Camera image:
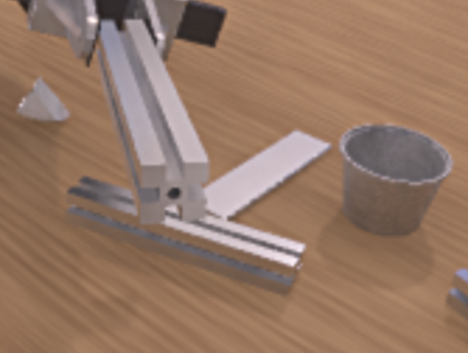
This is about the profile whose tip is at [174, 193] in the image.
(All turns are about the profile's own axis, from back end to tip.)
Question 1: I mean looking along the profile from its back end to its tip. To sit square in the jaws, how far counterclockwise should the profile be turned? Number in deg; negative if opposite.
16
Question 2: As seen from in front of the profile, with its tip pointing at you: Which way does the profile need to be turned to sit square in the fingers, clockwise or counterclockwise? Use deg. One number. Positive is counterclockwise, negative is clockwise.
-16
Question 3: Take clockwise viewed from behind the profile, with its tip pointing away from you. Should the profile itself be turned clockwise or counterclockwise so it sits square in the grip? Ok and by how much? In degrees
16° counterclockwise
